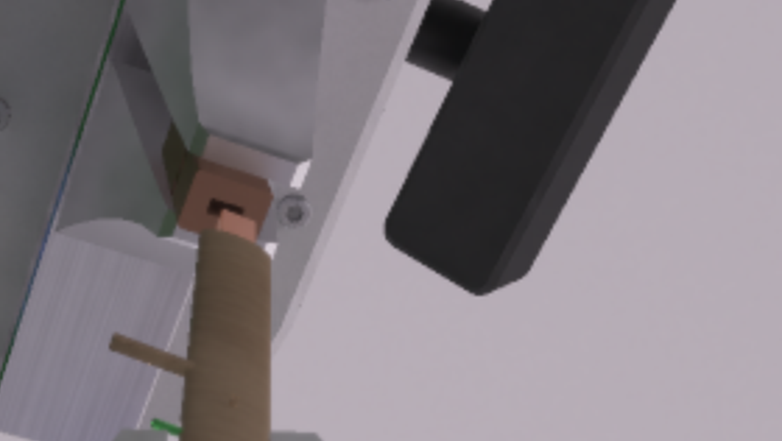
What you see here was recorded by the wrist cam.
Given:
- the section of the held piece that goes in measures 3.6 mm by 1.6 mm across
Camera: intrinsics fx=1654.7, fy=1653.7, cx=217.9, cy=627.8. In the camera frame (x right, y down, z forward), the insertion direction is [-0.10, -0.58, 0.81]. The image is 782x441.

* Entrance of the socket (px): x=225, y=210
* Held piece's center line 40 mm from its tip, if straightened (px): x=291, y=406
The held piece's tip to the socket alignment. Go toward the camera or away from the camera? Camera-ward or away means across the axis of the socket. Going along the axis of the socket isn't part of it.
Away
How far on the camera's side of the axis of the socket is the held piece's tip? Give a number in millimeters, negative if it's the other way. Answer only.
1.2
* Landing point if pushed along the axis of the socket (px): x=229, y=198
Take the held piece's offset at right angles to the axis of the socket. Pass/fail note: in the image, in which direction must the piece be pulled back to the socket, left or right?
Left
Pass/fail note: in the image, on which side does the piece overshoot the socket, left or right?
Right
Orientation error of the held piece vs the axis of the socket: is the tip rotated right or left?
Right
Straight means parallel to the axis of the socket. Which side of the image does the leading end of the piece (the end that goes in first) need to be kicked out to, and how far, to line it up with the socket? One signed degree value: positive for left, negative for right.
7°
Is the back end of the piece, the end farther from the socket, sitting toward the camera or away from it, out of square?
Toward the camera
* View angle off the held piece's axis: 21°
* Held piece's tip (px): x=236, y=221
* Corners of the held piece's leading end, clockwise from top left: x=222, y=208, x=256, y=221, x=250, y=235, x=217, y=222
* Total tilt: 8°
